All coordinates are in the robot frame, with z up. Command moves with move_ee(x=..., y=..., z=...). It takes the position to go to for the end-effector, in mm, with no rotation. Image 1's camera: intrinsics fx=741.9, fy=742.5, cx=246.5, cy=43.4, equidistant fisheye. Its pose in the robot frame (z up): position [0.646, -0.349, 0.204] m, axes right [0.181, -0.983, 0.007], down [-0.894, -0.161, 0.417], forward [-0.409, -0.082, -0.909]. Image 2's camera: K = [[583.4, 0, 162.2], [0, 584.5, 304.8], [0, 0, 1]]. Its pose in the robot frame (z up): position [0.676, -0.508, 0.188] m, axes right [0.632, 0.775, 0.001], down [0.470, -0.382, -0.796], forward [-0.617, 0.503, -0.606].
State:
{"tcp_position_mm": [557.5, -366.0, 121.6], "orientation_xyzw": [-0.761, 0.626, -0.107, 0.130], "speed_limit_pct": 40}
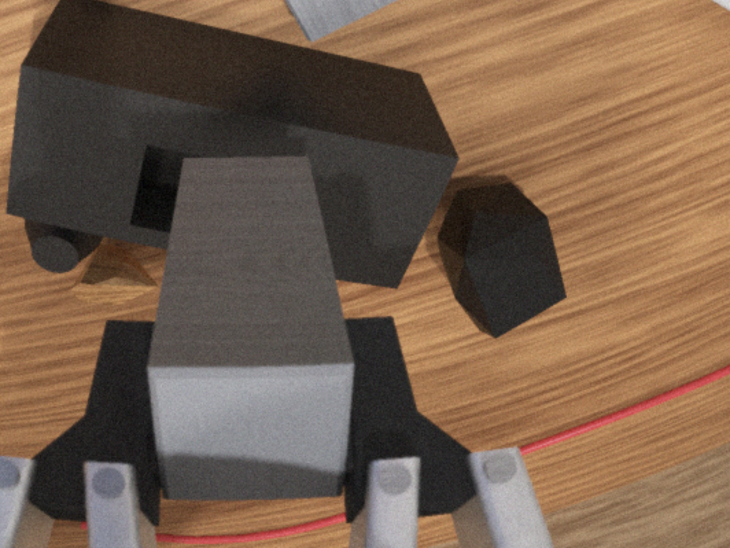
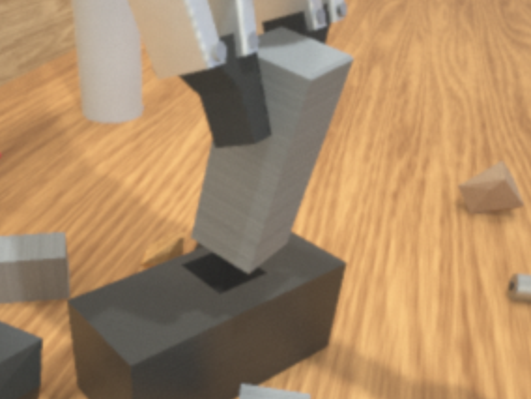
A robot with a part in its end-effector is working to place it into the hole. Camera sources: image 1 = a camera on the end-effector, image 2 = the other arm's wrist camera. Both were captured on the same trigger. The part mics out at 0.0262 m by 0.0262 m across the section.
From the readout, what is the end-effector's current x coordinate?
557.5 mm
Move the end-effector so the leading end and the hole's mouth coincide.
move_ee(x=539.3, y=-353.9, z=95.3)
